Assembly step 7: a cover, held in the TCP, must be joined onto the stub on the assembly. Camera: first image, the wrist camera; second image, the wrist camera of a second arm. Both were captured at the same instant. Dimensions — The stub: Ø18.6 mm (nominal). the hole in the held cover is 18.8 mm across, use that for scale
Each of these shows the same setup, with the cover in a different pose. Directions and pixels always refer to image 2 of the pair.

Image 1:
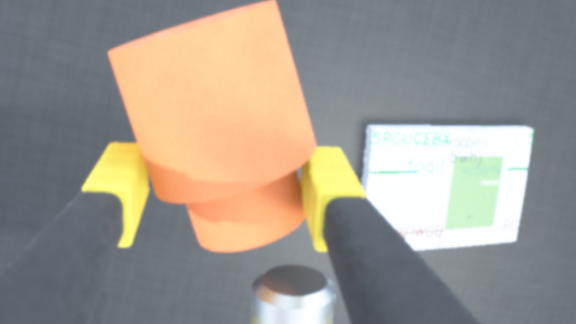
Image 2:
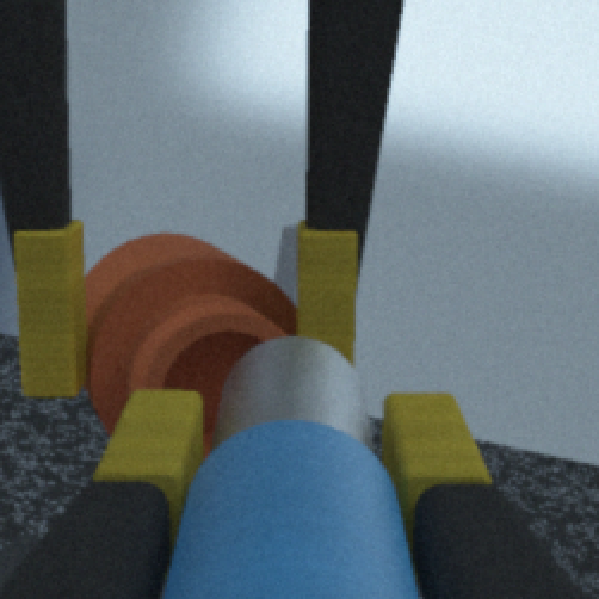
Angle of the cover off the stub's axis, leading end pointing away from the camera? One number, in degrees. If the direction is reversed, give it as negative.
-4
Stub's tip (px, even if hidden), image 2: (292, 401)
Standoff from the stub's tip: 12 mm

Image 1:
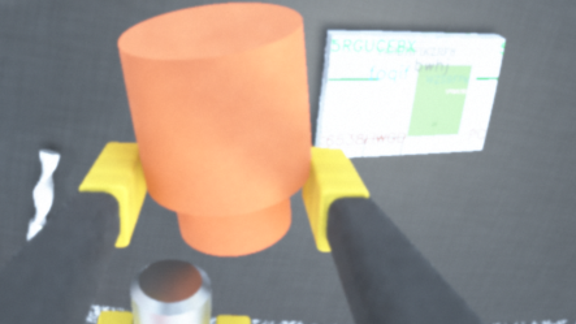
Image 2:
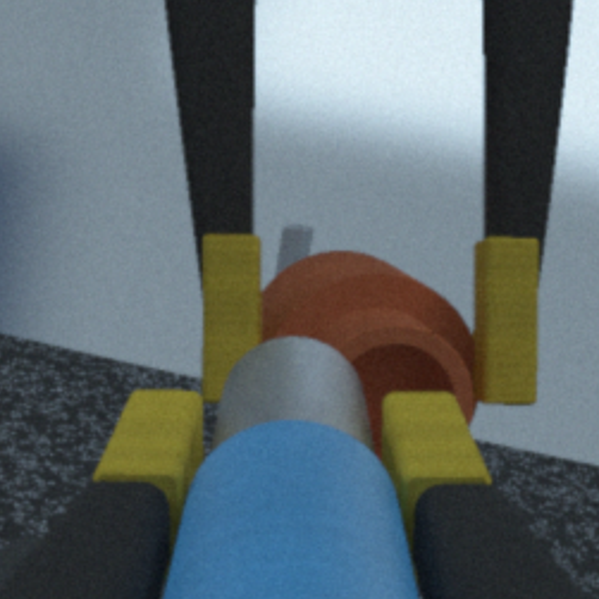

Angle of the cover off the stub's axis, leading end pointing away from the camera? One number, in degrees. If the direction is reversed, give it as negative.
-2
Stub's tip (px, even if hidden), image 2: (292, 401)
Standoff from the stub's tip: 13 mm

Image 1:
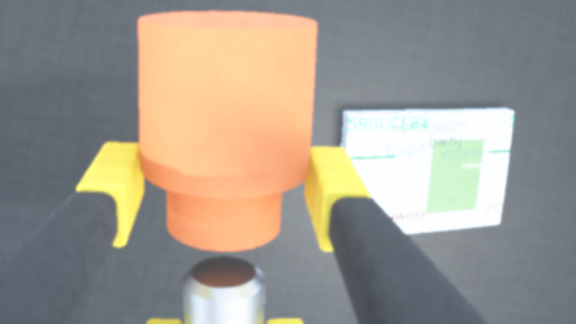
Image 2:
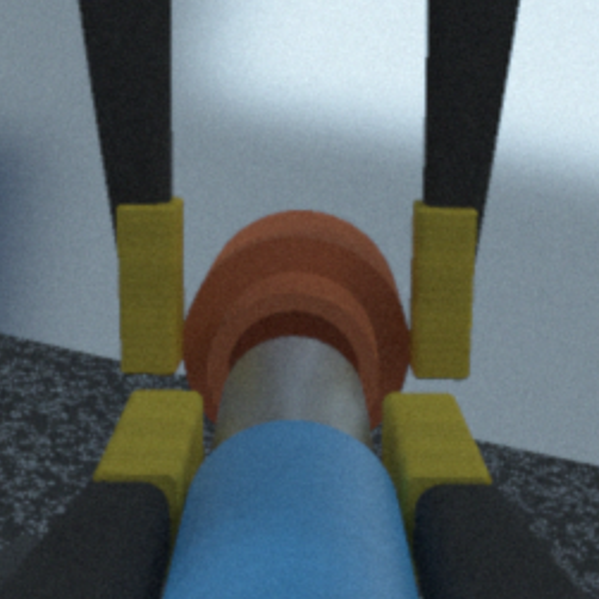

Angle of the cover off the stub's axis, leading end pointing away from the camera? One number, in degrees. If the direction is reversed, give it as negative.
-1
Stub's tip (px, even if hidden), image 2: (292, 401)
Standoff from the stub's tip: 12 mm
